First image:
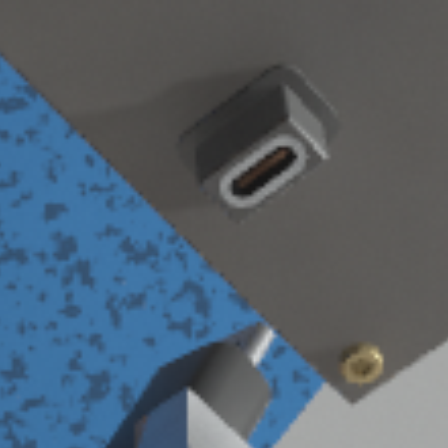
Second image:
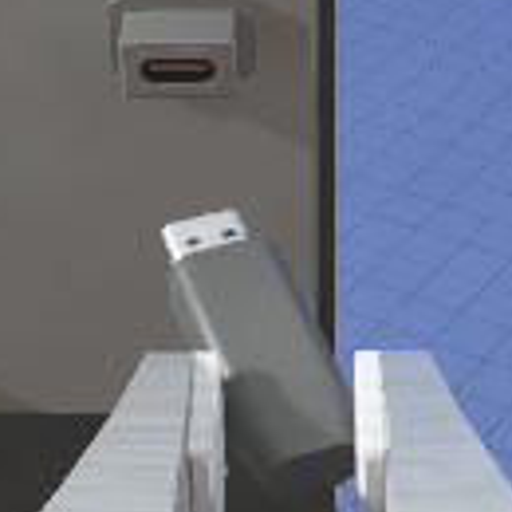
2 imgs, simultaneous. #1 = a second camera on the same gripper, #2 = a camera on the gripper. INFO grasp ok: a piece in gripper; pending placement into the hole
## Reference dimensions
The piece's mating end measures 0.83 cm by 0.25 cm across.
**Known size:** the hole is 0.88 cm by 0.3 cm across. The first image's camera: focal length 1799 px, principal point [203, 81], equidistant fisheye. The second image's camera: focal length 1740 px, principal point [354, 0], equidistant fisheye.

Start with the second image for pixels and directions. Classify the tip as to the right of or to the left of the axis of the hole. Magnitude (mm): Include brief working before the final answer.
Tip at [200, 223], hole at [177, 70]
Gap along the axis ≈ 30.8 mm
Pushed straight in, it lands at [214, 79]
Its miss has a component of 37.1 px right
Scale that way ≈ 8.68 px/mm
Offset = 37.1 / 8.68 = 4.3 mm
Answer: Right, 4.3 mm

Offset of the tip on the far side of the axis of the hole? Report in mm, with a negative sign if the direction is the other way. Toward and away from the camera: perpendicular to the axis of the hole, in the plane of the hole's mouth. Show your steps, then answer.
The second image: tip at [200, 223], hole at [177, 70]
The first image: tip at [241, 341], hole at [262, 172]
Let g be the gap along the axis, d the offset away from the second image's camera, and s the offset to the right in the second image
s ≈ 4.3 mm
In the second image it looks 14.9 mm out along the axis: 0.47 g + 0.88 d - 0.02 s = 14.9
In the first image it looks 16.2 mm out along the axis: 0.49 g - 0.79 d + 0.36 s = 16.2
Solving: g = 30.8 mm, d = 0.6 mm
Answer: 0.6

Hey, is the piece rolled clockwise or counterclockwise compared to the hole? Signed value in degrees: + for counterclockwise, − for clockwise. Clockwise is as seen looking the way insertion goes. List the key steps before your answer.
Across its tip, its midline runs from [161, 232] to [239, 214]
Matched to the hole, that would run from [161, 232] to [239, 214]
So it's rolled about 0°
Answer: 0

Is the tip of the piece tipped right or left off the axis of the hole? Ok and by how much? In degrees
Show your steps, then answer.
Tip at [200, 223]
30 mm back along its center line: [305, 450]
If it were straight, that would be at [183, 412]
The difference has a component of 127.9 px right
At about 11.5 px/mm, that's 127.9 / 11.5 = 11.1 mm
Its rear end leans asin(11.1 / 30) = 22° that way, so its tip points left
Answer: Left, 22°

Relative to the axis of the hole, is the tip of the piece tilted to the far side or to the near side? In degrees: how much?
Near side, 10°

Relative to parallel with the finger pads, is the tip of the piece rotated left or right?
Left
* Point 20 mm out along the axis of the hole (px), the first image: [274, 267]
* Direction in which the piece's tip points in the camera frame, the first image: [0.37, -0.46, 0.81]
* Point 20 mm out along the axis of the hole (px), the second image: [165, 158]
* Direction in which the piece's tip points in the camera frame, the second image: [-0.37, -0.58, 0.73]
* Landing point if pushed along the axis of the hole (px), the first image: [227, 186]
